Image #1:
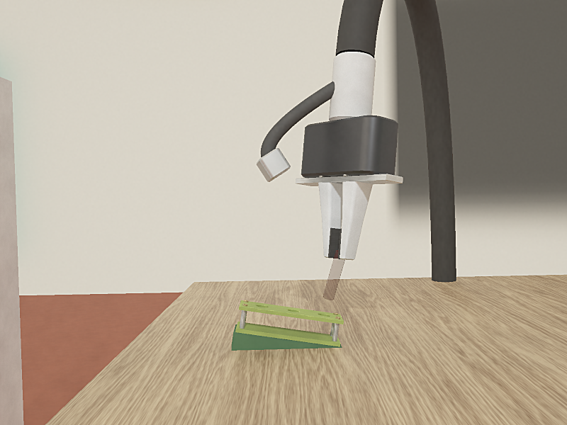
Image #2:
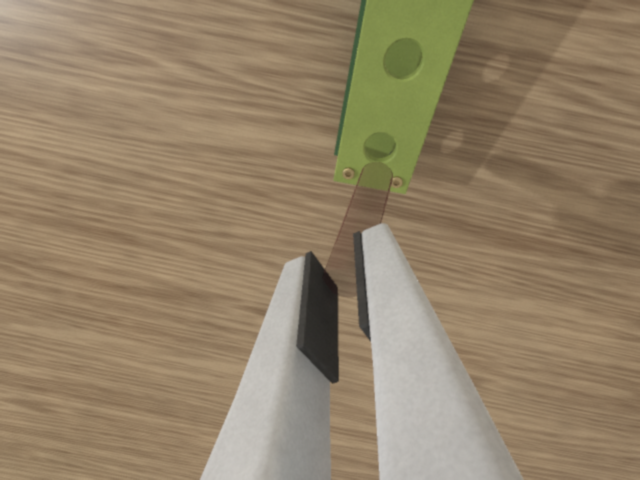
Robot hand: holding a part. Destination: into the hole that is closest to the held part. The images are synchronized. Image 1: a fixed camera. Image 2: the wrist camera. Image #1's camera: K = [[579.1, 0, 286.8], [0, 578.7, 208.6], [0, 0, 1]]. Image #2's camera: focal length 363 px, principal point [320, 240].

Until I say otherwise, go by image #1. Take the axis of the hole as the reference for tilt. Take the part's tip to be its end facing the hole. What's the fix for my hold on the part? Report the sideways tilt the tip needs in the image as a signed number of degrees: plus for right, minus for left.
7°
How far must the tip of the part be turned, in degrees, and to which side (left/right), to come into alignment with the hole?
7 degrees, right
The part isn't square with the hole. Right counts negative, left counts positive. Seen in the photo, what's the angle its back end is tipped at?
-7°
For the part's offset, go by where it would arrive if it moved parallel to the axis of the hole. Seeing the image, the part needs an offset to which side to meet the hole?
The left
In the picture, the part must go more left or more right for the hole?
More left
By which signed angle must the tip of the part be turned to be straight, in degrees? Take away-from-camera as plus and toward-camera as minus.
-8°
